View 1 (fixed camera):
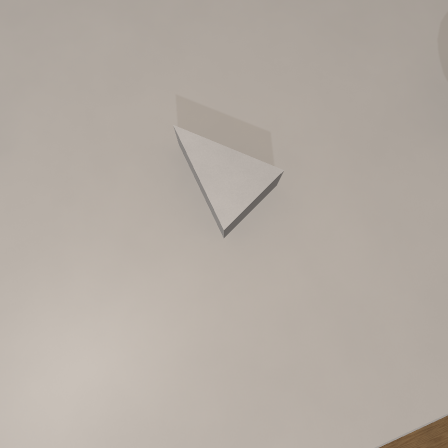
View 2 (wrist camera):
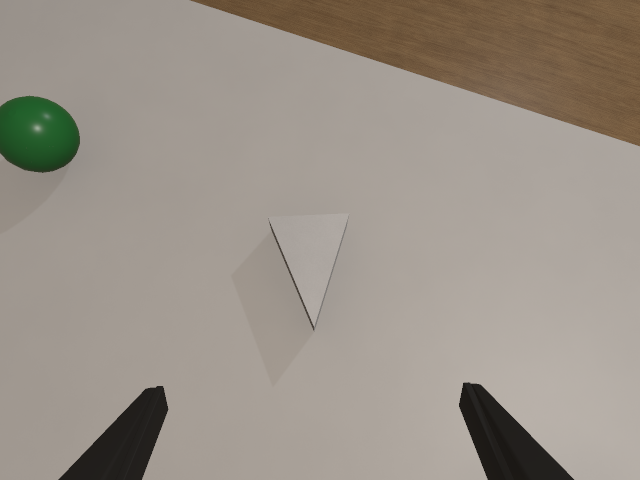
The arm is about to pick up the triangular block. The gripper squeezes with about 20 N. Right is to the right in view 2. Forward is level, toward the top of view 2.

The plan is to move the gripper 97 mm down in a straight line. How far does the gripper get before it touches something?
All the way
